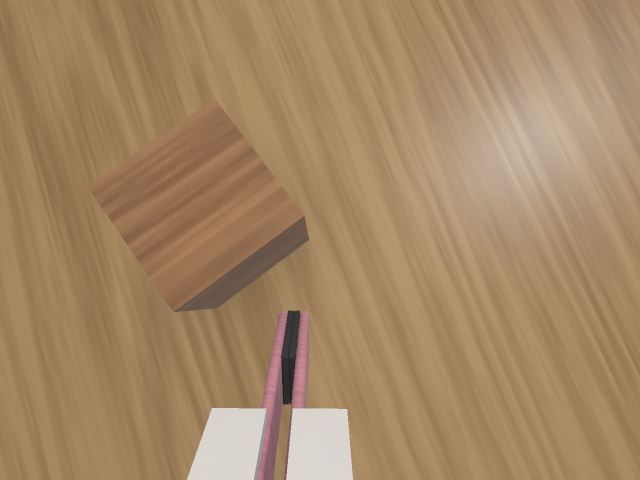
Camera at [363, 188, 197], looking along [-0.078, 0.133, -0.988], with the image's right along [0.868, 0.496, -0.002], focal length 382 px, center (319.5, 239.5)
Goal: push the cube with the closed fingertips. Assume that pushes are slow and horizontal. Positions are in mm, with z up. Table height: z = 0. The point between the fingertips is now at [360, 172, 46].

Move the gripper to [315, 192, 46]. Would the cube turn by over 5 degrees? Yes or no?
No
